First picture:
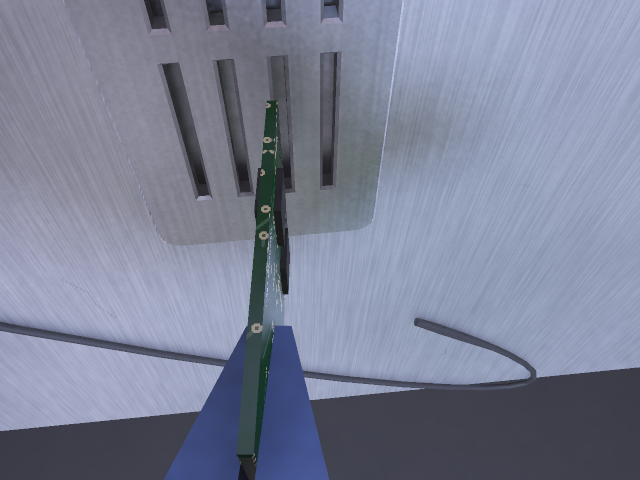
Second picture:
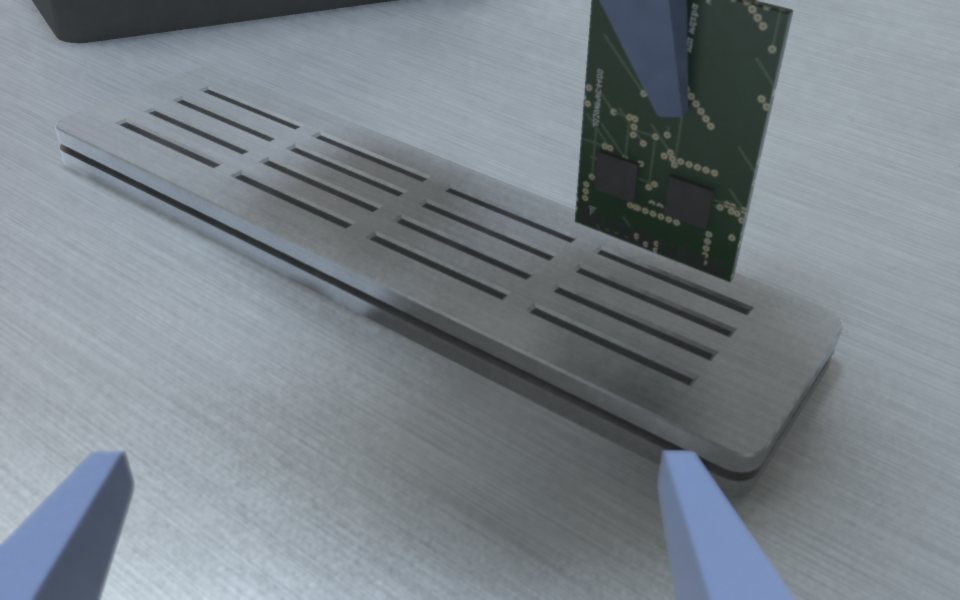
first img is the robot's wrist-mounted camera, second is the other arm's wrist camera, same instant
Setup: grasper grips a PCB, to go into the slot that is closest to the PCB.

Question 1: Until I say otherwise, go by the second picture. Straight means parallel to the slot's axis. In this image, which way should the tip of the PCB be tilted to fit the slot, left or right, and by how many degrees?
Left, 3 degrees
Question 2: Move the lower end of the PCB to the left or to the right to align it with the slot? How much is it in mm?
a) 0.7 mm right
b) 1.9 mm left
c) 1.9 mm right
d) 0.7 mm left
c
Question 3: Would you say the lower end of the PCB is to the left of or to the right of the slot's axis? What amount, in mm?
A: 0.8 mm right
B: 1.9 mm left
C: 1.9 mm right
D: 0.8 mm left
B
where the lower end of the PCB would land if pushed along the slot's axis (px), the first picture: [274, 128]
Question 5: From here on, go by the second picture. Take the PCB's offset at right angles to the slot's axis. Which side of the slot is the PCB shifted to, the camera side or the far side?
The camera side, 0.8 mm.
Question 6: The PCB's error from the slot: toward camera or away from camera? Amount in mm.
Toward camera, 0.8 mm.
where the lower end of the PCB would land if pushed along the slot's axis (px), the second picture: [641, 298]
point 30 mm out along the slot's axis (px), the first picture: [297, 270]
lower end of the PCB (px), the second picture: [651, 249]
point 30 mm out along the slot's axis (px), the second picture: [681, 159]
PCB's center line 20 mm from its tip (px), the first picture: [272, 272]
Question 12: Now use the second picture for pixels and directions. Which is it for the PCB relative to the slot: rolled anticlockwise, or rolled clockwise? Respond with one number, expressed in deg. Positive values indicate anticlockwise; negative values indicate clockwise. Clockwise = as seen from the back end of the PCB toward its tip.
0
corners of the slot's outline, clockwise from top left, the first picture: [270, 59], [284, 58], [292, 190], [281, 191]
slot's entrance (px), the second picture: [651, 298]
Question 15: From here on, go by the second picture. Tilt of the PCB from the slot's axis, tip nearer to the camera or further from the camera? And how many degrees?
6° further
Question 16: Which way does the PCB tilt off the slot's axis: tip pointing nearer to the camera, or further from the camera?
further
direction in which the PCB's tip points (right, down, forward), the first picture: [0.00, -0.81, 0.59]
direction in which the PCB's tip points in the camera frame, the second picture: [0.00, 0.75, 0.66]
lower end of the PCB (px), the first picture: [278, 173]
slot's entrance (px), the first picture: [282, 133]
